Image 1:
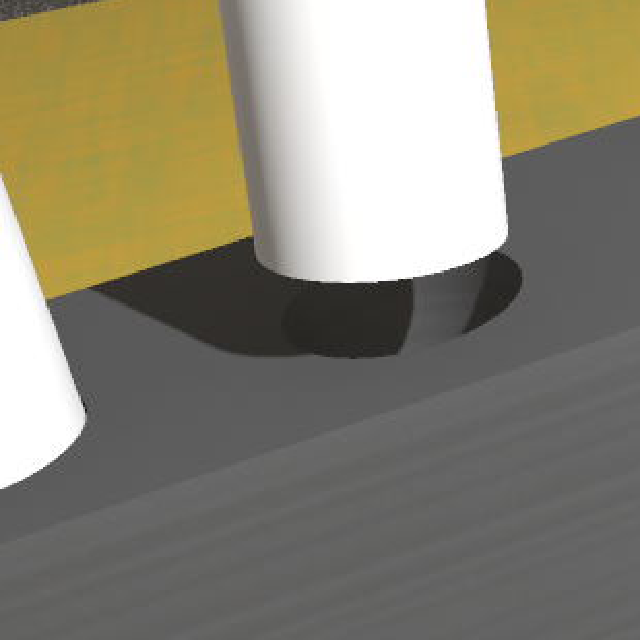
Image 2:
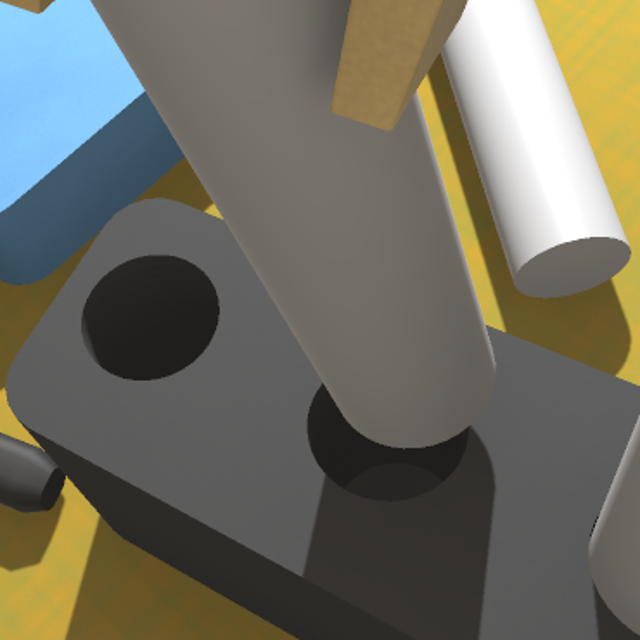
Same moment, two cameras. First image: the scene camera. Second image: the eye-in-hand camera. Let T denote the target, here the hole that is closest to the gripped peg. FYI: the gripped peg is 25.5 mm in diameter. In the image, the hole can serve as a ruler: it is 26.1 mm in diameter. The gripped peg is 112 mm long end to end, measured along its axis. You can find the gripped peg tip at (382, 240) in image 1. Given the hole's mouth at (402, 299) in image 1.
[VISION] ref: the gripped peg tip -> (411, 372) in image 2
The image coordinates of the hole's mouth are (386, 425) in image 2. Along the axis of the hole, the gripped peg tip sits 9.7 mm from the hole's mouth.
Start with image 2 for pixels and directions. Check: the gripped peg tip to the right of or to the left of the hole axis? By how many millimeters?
Right, 4.7 mm
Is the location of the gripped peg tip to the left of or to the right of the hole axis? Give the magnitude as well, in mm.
Right, 4.7 mm
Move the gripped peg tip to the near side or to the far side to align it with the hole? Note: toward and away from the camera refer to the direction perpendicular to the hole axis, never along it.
Near side
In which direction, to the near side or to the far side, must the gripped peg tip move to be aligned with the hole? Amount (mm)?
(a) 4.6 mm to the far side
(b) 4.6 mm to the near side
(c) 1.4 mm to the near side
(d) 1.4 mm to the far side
b
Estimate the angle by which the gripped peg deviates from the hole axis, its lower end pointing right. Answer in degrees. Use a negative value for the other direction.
9
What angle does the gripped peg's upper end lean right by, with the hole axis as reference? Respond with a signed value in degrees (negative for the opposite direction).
-9
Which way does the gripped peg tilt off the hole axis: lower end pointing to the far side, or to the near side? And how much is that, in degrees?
Near side, 1 degree
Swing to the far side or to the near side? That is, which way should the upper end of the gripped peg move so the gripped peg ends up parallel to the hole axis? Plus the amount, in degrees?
Near side, 1 degree
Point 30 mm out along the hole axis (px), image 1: (331, 29)
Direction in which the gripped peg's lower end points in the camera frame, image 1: [0.04, 0.89, 0.45]
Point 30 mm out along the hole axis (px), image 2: (377, 345)
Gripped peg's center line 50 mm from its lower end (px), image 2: (336, 202)
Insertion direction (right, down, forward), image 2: [0.24, 0.46, 0.85]
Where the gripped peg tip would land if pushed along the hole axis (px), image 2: (413, 397)
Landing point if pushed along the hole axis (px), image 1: (405, 325)
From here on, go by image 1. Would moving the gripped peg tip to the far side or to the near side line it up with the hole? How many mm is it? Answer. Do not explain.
Far side, 6.6 mm
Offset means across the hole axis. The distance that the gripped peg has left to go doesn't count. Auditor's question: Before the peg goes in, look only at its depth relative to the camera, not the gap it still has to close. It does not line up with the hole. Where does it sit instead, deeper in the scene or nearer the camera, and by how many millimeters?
Nearer the camera, 6.6 mm
